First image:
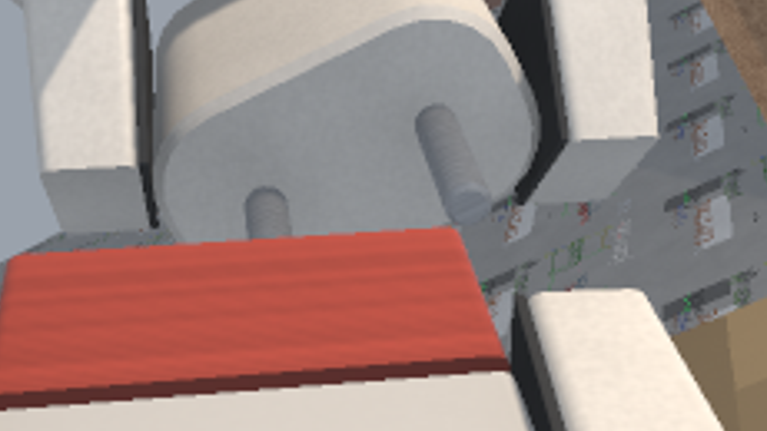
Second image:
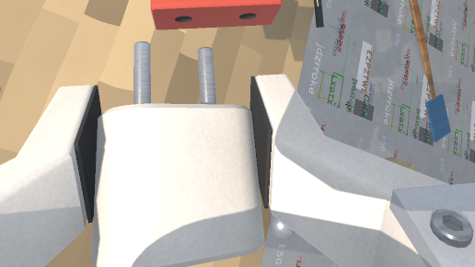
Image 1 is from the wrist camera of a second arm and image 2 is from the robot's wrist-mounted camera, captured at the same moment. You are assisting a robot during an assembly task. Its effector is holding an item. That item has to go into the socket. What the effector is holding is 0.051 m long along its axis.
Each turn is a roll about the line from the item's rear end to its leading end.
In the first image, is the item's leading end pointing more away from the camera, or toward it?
toward
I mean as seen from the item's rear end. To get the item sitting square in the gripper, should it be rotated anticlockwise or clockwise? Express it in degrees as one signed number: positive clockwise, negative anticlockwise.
-25.1
